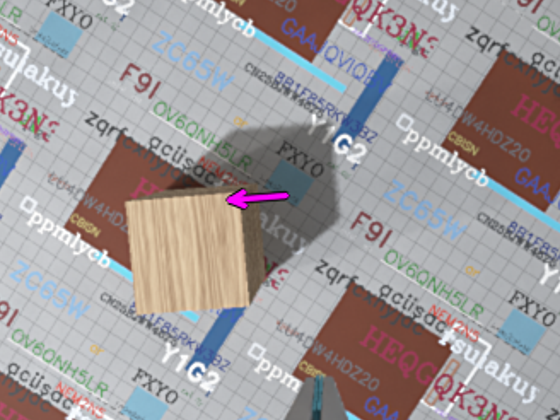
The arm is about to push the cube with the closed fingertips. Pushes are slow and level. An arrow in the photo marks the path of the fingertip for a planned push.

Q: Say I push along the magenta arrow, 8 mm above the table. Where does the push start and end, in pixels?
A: From (285, 195) to (230, 200)

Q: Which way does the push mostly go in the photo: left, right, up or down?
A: left

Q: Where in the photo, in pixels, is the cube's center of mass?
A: (202, 243)

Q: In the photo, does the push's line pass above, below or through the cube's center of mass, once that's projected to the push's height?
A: Above it

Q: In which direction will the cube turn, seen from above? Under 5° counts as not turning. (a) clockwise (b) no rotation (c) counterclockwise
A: c
